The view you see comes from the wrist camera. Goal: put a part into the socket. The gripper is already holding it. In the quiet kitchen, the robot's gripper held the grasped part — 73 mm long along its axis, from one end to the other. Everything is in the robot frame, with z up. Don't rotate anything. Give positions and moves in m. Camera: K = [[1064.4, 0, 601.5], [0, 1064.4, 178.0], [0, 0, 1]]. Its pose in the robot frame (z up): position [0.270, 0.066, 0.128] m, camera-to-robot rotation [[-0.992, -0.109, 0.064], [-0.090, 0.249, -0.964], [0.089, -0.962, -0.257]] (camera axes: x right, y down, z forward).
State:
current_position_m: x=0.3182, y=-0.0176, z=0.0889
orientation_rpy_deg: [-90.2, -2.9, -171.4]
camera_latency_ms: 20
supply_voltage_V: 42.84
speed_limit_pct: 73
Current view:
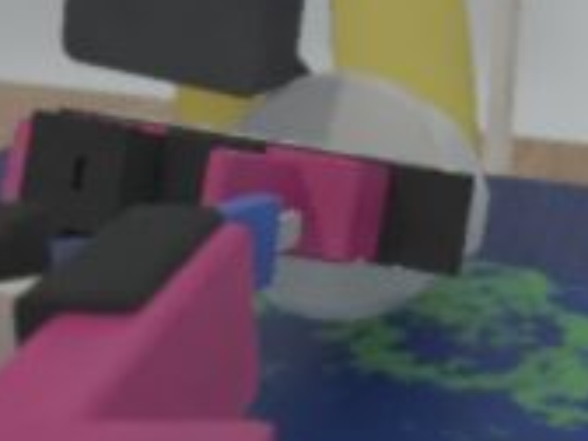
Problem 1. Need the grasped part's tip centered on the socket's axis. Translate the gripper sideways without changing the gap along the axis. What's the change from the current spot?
x=0.0319, y=0.0008, z=0.0041
